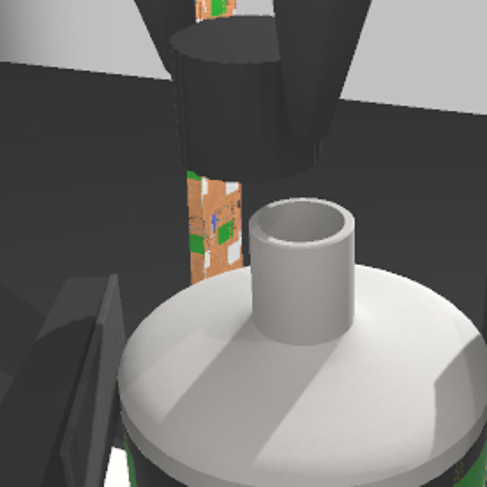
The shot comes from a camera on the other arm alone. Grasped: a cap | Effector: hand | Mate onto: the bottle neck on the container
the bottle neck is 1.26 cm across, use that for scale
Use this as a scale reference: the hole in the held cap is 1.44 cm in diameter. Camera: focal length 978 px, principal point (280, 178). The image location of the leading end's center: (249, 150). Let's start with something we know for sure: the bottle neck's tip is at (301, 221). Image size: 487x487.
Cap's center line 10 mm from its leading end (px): (247, 75)
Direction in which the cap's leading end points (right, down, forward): [0.01, 0.89, 0.45]
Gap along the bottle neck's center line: 5 mm
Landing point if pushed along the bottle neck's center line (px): (251, 190)

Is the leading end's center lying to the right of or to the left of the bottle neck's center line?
Left

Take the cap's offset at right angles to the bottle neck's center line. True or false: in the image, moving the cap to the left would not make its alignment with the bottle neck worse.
False

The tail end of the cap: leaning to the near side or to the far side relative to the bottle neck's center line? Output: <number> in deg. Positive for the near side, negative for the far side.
1

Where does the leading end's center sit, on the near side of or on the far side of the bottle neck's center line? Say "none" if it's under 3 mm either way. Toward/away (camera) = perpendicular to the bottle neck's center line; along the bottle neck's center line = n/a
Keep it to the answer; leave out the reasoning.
Far side

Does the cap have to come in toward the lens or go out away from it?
in
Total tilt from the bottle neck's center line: 1°
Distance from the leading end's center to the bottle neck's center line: 11 mm
